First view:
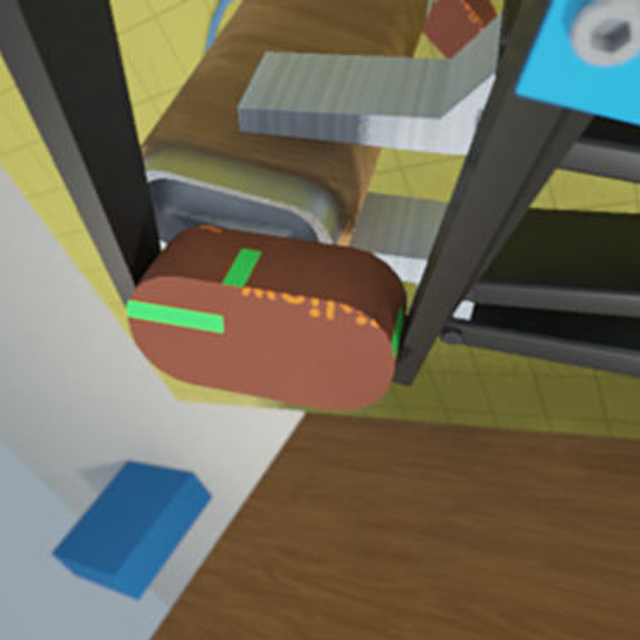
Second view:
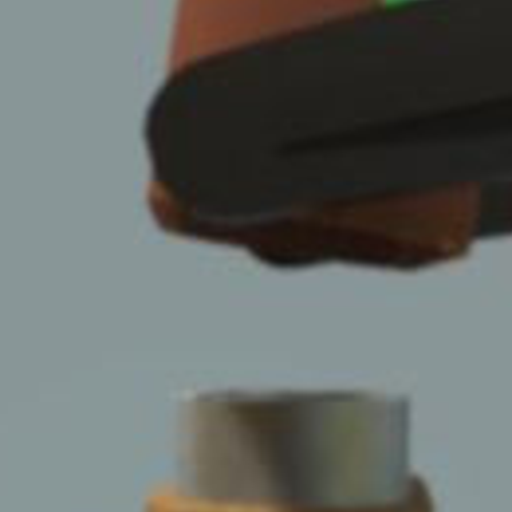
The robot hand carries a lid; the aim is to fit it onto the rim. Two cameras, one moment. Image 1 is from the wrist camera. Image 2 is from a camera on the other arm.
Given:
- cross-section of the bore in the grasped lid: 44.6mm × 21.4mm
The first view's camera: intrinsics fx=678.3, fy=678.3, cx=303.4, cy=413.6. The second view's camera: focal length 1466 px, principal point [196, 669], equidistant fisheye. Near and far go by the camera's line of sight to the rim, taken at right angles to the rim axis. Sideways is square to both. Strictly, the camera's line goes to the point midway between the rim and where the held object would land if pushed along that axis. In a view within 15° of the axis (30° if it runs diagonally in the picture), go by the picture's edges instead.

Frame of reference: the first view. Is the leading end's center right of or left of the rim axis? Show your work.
Leading end at [282, 292], rim at [228, 230]
Gap along the axis ≈ 13.1 mm
Pushed straight on, it lands at [300, 247]
Its miss has a component of 72.3 px right
Scale that way ≈ 5.06 px/mm
Offset = 72.3 / 5.06 = 14.3 mm
Answer: Right

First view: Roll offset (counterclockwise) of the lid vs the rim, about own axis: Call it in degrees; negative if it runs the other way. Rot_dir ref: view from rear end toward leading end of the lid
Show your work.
Across its leading end, its midline runs from [164, 273] to [406, 312]
Matched to the rim, that would run from [163, 259] to [403, 325]
So it's rolled about 7° counterclockwise
Answer: 7

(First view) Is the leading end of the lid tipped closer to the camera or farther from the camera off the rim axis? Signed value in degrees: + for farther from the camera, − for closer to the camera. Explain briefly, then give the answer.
Leading end at [282, 292]
10 mm back along its center line: [267, 324]
If it were straight, that would be at [266, 329]
The difference has a component of 5.1 px closer to the camera
At about 3.62 px/mm, that's 5.1 / 3.62 = 1.4 mm
Its rear end leans asin(1.4 / 10) = 8° that way, so its leading end points farther from the camera
Answer: 8

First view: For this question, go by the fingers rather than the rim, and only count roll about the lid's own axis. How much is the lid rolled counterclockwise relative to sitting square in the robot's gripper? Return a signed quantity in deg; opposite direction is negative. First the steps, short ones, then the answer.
Across its leading end, its midline runs from [164, 273] to [406, 312]
Square in the fingers, that would run from [163, 259] to [403, 325]
So it's rolled about 7° counterclockwise
Answer: 7

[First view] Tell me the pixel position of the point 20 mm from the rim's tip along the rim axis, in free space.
[193, 298]

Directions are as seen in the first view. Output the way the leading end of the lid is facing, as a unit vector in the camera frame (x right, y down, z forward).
[0.24, -0.70, 0.68]

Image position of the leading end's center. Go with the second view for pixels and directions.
[297, 241]

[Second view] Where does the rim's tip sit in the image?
[300, 394]

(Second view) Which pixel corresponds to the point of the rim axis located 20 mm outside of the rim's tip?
[302, 180]

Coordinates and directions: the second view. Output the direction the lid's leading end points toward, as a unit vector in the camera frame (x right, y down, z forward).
[-0.15, 0.96, 0.23]

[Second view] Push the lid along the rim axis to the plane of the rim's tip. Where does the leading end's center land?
[296, 398]

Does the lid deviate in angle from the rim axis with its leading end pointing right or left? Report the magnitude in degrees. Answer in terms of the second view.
Left, 8°
